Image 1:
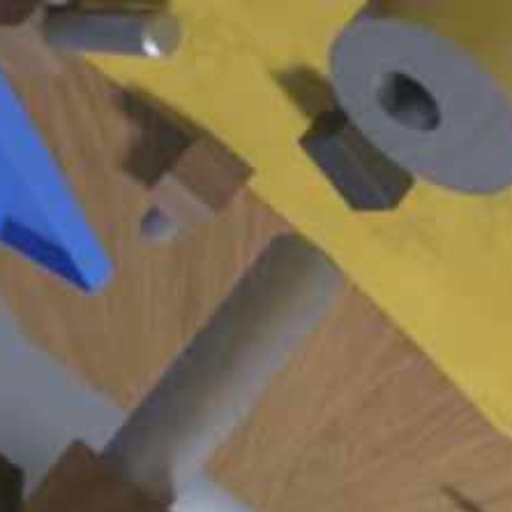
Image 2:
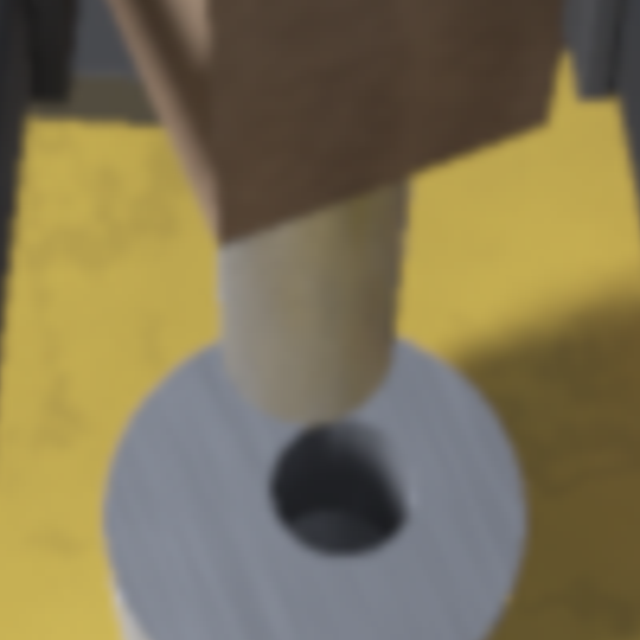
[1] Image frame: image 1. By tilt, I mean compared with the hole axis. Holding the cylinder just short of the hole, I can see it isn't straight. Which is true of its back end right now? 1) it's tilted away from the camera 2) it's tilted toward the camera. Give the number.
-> 1

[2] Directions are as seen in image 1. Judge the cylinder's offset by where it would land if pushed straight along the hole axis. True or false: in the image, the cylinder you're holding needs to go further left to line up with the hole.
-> True

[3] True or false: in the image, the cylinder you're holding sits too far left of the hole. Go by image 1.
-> False

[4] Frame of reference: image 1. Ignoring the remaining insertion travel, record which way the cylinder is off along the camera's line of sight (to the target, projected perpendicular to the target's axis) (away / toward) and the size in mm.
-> Away, 1.7 mm
